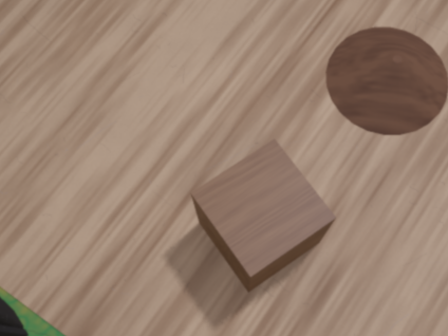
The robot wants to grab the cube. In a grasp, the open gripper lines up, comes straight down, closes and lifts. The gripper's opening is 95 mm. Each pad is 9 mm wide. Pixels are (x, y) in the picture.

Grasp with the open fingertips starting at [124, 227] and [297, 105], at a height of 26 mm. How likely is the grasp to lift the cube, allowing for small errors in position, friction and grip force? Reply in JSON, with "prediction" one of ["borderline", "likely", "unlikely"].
{"prediction": "unlikely"}
